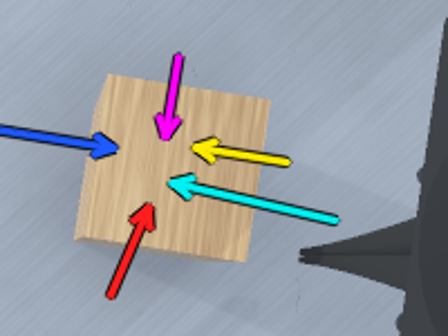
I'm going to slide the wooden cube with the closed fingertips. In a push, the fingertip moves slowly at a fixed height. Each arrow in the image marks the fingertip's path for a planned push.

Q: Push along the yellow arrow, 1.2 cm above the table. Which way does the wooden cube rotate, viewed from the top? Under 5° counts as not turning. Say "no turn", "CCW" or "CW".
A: CCW
